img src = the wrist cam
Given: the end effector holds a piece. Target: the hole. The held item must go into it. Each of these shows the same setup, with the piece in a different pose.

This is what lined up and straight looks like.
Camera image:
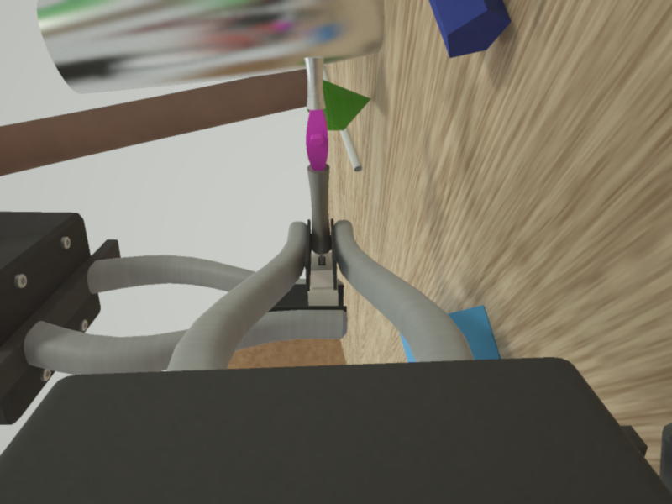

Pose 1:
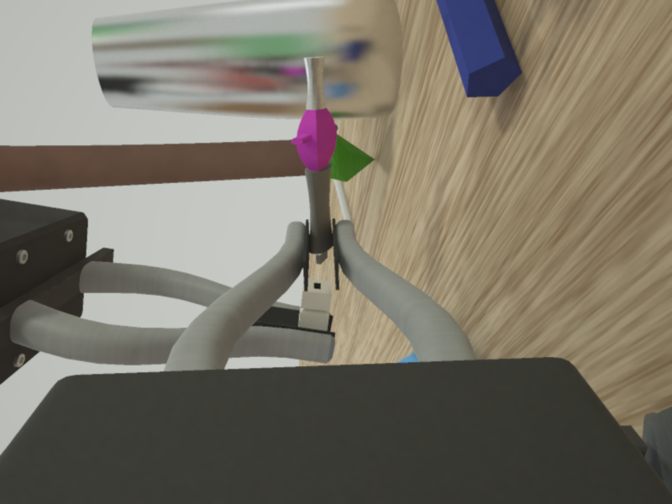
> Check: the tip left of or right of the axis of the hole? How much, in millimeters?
1 mm right
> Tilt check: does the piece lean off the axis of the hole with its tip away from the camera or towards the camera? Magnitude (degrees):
10° away
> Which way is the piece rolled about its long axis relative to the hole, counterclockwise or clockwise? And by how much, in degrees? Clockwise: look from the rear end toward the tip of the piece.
24° clockwise
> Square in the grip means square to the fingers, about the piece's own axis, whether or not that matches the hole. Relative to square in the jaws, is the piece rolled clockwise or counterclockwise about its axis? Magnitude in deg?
24° clockwise
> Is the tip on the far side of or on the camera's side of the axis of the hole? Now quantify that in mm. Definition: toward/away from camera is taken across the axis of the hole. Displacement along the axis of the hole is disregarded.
4 mm to the camera's side
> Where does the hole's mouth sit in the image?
(317,285)

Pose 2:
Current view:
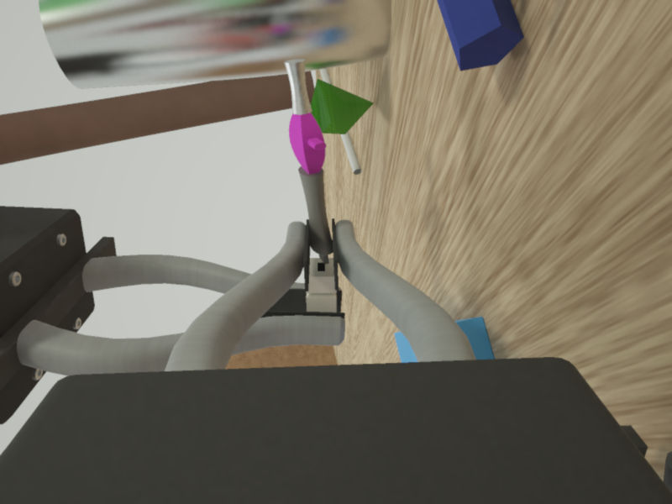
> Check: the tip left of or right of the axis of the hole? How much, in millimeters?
1 mm right
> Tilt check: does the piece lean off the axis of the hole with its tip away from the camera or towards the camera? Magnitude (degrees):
4° away
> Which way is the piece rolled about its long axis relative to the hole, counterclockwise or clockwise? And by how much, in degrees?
19° counterclockwise
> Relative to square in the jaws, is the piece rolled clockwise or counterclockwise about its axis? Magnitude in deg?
19° counterclockwise
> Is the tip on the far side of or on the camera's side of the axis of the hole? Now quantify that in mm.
3 mm to the far side
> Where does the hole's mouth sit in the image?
(321,266)

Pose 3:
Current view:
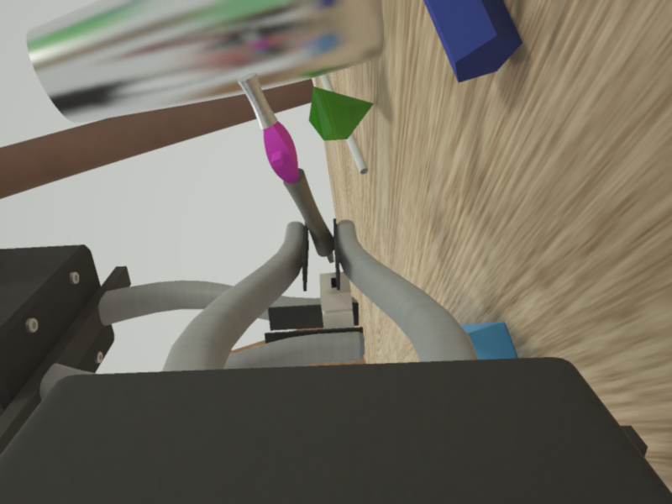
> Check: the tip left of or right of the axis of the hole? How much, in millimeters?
0 mm
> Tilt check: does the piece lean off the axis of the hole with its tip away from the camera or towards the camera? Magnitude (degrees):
6° away
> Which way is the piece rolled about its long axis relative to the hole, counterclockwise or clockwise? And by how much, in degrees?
0°
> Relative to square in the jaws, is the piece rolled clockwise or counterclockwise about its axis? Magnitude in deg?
1° counterclockwise
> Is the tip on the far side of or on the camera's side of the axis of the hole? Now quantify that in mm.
9 mm to the far side
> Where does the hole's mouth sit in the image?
(334,282)

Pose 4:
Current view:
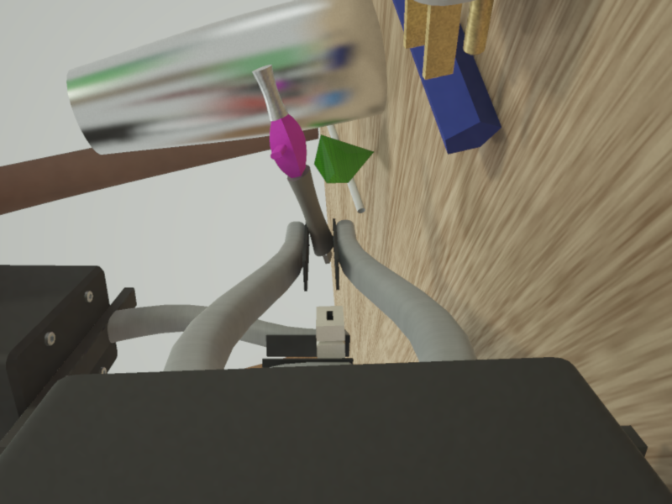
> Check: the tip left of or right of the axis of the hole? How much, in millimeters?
0 mm
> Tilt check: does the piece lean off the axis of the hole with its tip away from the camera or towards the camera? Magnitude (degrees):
6° away
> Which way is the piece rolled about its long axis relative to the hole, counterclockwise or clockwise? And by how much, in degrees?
11° clockwise
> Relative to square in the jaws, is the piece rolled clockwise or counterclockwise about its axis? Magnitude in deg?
10° clockwise
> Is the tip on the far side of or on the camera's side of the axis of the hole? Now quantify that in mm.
2 mm to the camera's side
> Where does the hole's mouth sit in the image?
(329,315)

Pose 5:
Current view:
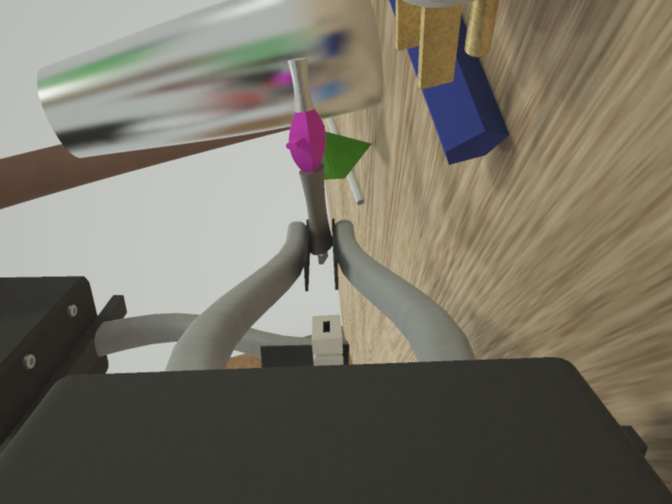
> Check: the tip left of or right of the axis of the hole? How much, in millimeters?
1 mm right
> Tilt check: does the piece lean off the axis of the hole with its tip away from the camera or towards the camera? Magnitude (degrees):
1° away
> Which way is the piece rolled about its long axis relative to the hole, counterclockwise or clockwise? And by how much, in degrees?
18° clockwise
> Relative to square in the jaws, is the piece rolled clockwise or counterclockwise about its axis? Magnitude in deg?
18° clockwise
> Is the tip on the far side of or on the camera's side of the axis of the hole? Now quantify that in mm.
10 mm to the far side
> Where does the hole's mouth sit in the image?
(326,326)

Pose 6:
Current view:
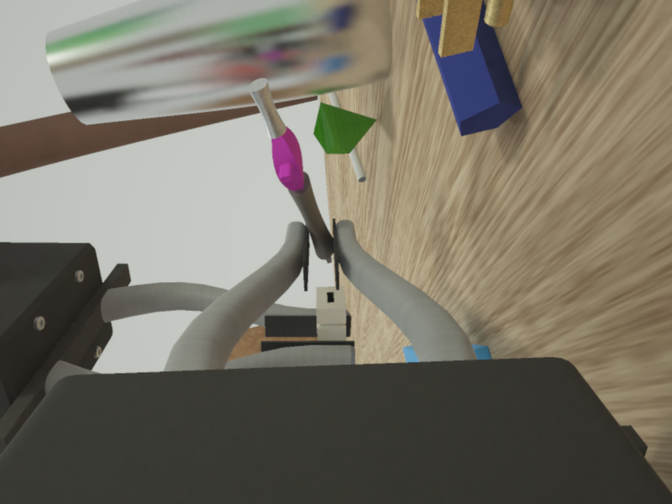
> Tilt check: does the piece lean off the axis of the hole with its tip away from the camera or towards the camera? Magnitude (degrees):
15° away
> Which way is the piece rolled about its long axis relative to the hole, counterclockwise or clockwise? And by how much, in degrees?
0°
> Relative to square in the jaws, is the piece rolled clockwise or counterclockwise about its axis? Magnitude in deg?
2° counterclockwise
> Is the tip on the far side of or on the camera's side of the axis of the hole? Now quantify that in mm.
6 mm to the far side
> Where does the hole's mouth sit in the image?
(330,297)

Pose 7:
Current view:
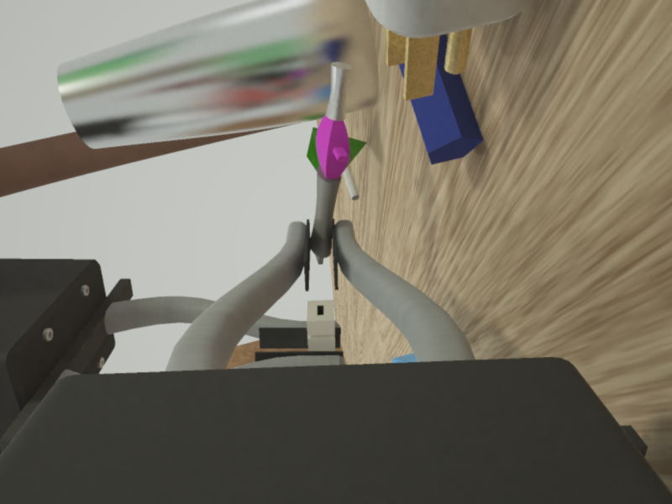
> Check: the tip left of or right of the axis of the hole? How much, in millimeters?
0 mm
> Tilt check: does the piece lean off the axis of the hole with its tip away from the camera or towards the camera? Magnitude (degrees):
9° away
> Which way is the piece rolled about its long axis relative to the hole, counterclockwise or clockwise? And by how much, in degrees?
12° counterclockwise
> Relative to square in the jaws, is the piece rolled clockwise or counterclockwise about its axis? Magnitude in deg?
11° counterclockwise
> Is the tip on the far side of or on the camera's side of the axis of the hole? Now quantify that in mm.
5 mm to the camera's side
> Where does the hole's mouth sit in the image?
(320,310)
